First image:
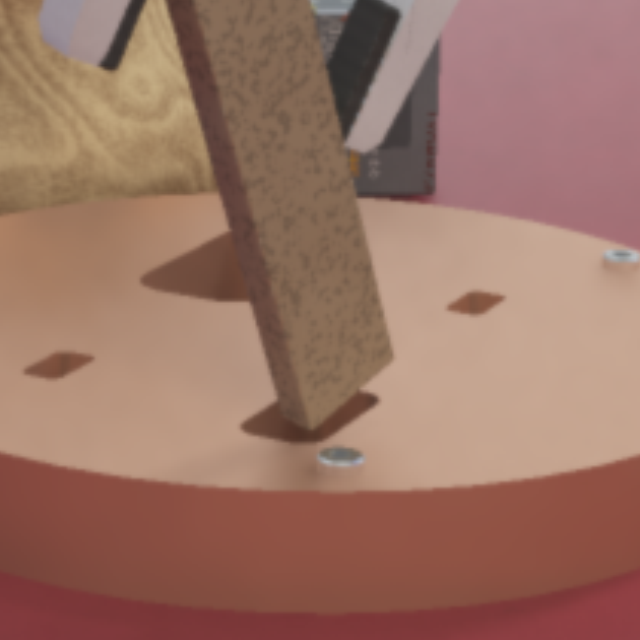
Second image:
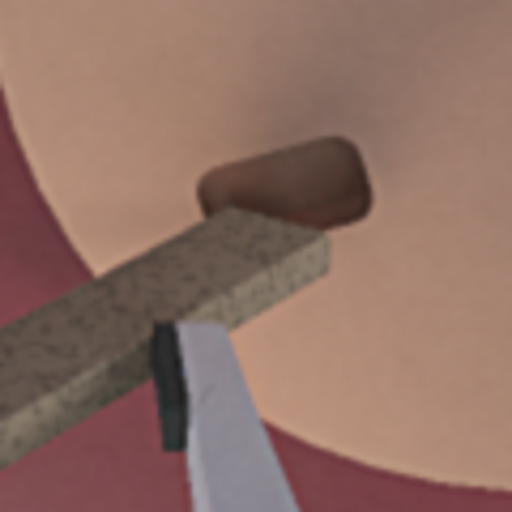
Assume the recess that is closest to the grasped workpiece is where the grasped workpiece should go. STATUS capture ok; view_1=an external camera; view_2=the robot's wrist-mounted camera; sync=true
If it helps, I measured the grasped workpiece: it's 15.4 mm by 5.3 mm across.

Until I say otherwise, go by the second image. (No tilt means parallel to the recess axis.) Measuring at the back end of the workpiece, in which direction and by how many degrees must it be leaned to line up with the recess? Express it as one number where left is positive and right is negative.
-24°

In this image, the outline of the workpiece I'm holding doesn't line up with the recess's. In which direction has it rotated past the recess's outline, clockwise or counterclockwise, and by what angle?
Clockwise, 20°.

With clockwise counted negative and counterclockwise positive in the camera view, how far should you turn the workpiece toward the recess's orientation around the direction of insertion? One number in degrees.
+20°

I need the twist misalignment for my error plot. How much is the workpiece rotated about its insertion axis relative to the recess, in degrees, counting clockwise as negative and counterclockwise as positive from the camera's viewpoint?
-20°

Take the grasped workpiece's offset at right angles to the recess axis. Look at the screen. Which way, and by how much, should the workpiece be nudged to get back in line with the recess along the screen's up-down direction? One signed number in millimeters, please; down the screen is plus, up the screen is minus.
-4.3 mm

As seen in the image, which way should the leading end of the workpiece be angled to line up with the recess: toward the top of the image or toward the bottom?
bottom
